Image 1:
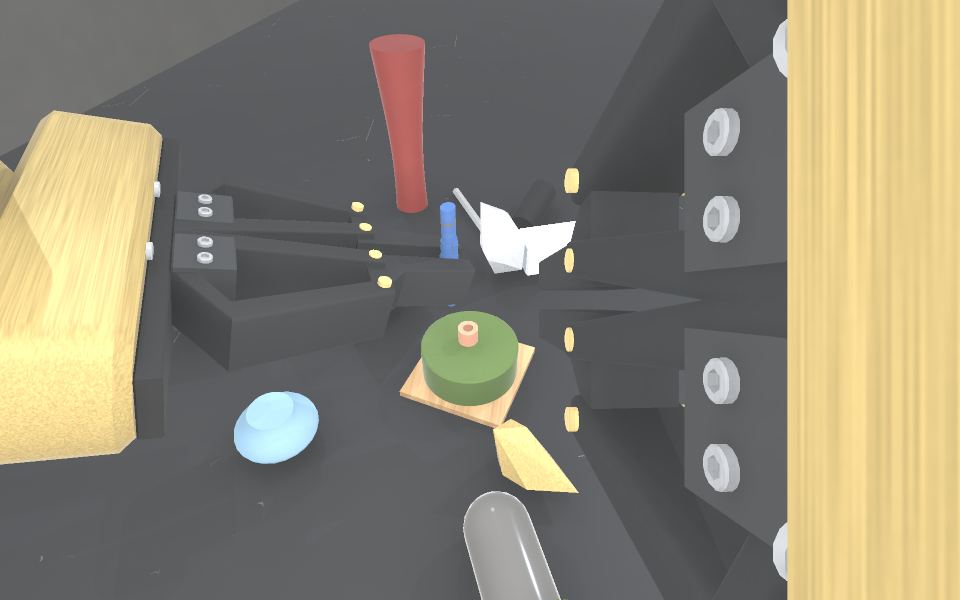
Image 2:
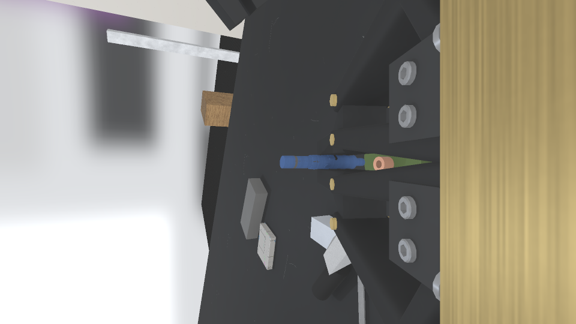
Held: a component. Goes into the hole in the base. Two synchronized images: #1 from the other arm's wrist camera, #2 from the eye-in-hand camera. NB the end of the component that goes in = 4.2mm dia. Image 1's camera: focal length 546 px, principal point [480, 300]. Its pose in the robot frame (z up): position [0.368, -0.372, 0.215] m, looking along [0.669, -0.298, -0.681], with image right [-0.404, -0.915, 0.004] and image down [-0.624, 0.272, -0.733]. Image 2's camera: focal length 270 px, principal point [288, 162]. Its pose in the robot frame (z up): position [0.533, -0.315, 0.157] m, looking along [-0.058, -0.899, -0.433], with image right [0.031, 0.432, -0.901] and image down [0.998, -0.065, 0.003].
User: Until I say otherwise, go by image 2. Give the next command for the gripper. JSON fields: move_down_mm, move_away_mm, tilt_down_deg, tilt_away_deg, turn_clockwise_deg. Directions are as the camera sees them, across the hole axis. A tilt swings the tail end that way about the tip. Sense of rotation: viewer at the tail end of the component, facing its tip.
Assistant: {"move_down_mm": 1.3, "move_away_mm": 7.6, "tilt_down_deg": 0, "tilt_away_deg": 0, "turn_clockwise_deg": 0}
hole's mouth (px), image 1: [468, 327]
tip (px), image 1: [451, 303]
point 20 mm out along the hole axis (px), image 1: [467, 295]
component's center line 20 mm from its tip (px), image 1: [450, 266]
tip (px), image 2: [362, 162]
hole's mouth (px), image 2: [378, 164]
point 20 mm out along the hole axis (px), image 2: [352, 164]
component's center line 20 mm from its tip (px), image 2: [331, 162]
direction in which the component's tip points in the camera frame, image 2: [0.90, 0.00, 0.43]
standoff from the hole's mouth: 19 mm
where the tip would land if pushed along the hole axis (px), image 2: [388, 161]
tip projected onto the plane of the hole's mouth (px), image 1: [453, 334]

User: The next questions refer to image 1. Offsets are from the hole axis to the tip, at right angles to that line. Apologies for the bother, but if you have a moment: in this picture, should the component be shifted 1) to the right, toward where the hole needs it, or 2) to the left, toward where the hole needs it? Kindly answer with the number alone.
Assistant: 1

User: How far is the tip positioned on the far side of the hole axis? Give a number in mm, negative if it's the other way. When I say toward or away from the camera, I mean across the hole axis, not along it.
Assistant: -4

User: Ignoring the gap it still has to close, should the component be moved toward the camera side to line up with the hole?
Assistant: No
